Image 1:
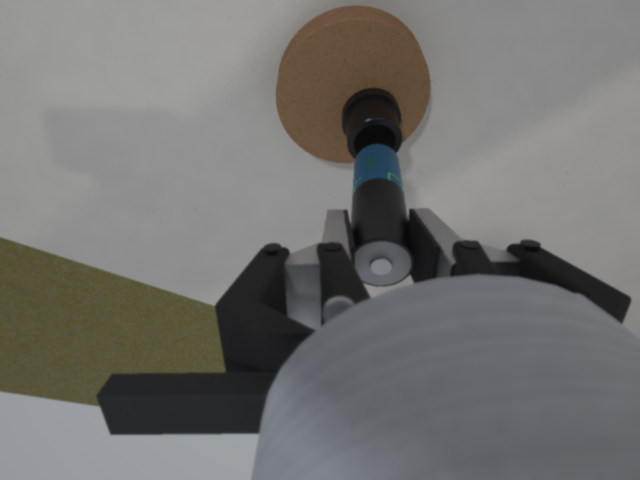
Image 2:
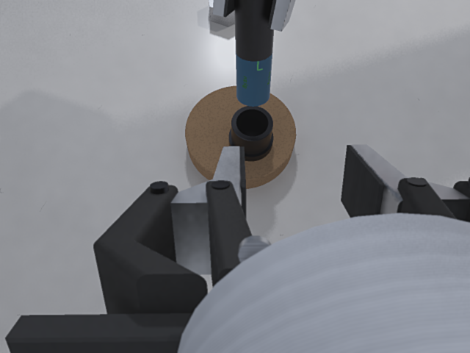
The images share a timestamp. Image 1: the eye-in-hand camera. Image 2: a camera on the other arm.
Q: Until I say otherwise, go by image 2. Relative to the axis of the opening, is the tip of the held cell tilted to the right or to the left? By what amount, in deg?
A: right, 3°
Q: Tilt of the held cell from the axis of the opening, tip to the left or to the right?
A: right
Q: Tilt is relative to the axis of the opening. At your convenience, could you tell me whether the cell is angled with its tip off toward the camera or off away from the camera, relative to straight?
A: Toward
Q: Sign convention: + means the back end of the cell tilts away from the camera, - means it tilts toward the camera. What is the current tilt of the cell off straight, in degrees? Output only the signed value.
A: +13
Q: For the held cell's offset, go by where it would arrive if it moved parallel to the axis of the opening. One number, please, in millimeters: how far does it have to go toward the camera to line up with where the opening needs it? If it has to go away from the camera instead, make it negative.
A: +4.7 mm
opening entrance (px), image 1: (374, 143)
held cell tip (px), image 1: (376, 164)
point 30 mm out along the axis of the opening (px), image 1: (381, 181)
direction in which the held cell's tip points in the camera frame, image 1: [0.10, -0.62, 0.78]
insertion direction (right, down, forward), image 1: [0.00, -0.77, 0.63]
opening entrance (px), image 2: (252, 122)
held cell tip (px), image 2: (253, 95)
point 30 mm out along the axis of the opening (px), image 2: (254, 95)
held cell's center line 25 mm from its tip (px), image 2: (253, 61)
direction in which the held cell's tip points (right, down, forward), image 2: [0.02, 0.62, 0.78]
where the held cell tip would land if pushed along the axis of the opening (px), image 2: (251, 116)
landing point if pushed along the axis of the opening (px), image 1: (371, 135)
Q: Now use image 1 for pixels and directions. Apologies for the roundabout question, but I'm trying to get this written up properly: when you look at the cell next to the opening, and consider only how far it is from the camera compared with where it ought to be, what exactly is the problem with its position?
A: It's too close to the camera
